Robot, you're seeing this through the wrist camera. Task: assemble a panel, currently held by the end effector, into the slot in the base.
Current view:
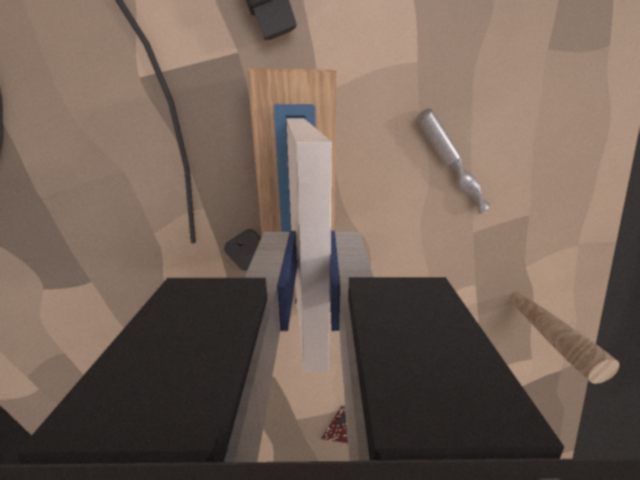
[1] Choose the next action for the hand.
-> It's lined up and straight, so push it straight in.
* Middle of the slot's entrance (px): (297, 185)
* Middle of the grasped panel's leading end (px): (297, 189)
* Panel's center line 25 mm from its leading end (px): (301, 207)
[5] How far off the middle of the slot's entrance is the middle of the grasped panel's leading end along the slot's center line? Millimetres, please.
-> Unclear when looking along the axis: roughly 2 to 19 mm. A side view would settle it.
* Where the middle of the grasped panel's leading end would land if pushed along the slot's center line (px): (296, 185)
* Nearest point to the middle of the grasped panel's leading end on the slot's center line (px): (298, 190)
